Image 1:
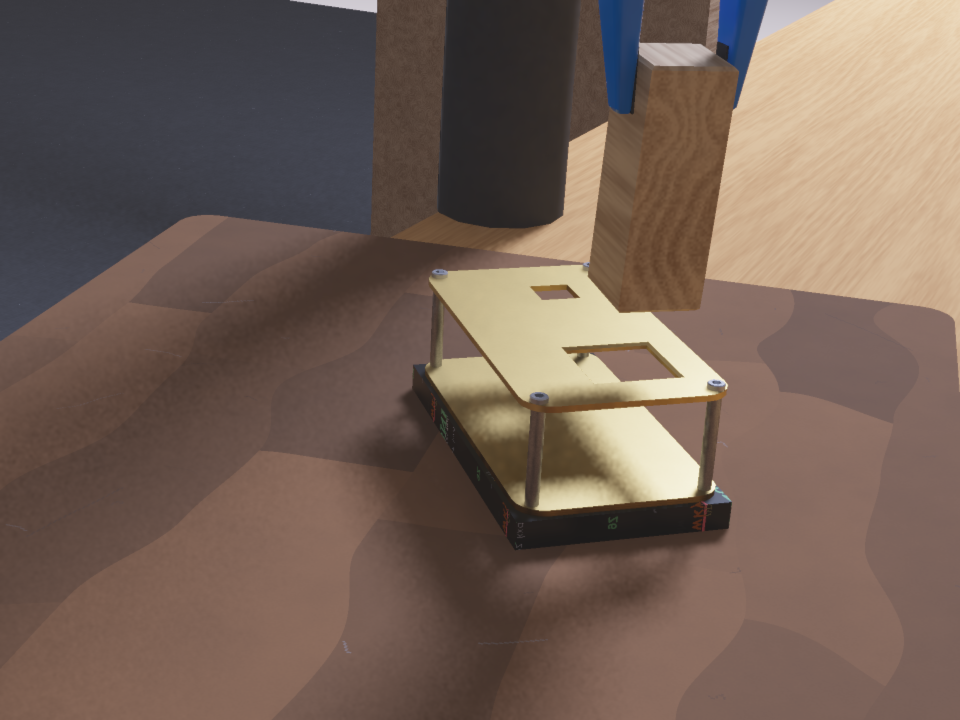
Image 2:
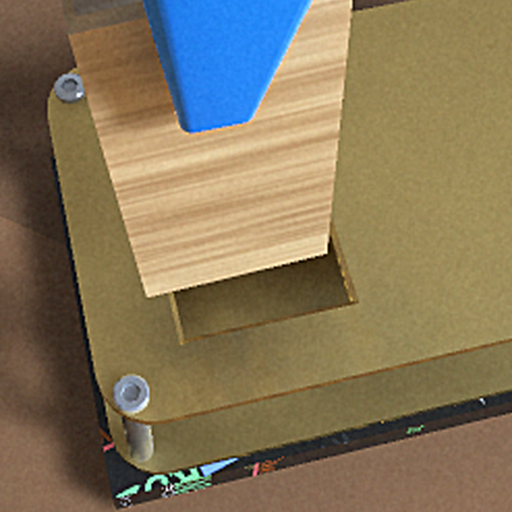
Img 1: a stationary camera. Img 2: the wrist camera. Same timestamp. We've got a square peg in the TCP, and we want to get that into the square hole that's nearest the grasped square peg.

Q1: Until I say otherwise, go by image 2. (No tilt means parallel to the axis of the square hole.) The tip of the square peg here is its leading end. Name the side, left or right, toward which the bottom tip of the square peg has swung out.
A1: right
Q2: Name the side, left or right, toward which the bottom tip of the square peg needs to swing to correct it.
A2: left
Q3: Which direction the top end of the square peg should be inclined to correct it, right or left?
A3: It should be inclined to the right.
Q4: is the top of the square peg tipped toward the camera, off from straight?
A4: yes
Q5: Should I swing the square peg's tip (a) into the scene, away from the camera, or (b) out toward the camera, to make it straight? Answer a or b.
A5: b
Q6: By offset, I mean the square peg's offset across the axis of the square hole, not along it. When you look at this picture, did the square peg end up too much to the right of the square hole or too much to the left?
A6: left
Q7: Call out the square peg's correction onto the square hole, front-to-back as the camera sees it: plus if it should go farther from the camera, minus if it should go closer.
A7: +4.2 mm
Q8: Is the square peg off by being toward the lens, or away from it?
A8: Toward the lens, 4.2 mm.
